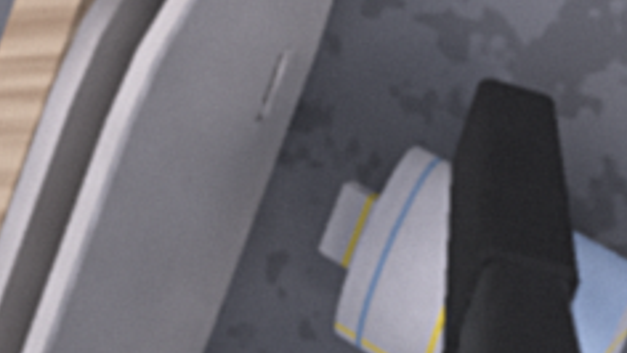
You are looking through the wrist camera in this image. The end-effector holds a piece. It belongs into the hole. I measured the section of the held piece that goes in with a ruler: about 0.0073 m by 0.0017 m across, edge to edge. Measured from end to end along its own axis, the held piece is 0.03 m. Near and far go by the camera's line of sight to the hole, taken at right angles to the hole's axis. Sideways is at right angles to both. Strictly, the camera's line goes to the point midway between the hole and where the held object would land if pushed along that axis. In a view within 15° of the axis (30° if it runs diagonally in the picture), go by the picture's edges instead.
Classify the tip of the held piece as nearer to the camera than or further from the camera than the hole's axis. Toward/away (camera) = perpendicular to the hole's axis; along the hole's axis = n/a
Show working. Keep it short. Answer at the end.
Tip at (335, 215), hole at (272, 88)
Gap along the axis ≈ 9.9 mm
Pushed straight in, it lands at (248, 172)
Its miss has a component of 17.2 px further from the camera
Scale that way ≈ 2.94 px/mm
Offset = 17.2 / 2.94 = 5.9 mm
Answer: further
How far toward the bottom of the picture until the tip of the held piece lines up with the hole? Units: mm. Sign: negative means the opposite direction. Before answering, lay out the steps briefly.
Tip at (335, 215), hole at (272, 88)
Gap along the axis ≈ 9.9 mm
Pushed straight in, it lands at (248, 172)
Its miss has a component of 86.4 px toward the bottom of the picture
Scale that way ≈ 10.46 px/mm
Offset = 86.4 / 10.46 = 8.3 mm
Answer: -8.3
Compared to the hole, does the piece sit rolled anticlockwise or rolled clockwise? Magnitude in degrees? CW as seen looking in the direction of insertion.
1° clockwise
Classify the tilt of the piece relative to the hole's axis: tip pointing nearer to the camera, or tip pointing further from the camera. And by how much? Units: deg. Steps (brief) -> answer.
Tip at (335, 215)
10 mm back along its center line: (419, 264)
If it were straight, that would be at (425, 259)
The difference has a component of 2.1 px nearer to the camera
At about 1.49 px/mm, that's 2.1 / 1.49 = 1.4 mm
Its rear end leans asin(1.4 / 10) = 8° that way, so its tip points further from the camera
Answer: 8° further
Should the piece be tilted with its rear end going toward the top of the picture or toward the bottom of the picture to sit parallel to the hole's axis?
up
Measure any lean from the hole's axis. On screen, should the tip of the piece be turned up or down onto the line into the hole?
down
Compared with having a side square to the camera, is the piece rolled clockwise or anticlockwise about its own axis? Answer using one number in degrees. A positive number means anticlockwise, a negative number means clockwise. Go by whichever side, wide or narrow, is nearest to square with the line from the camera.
+24
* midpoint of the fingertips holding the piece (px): (454, 271)
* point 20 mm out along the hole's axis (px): (455, 174)
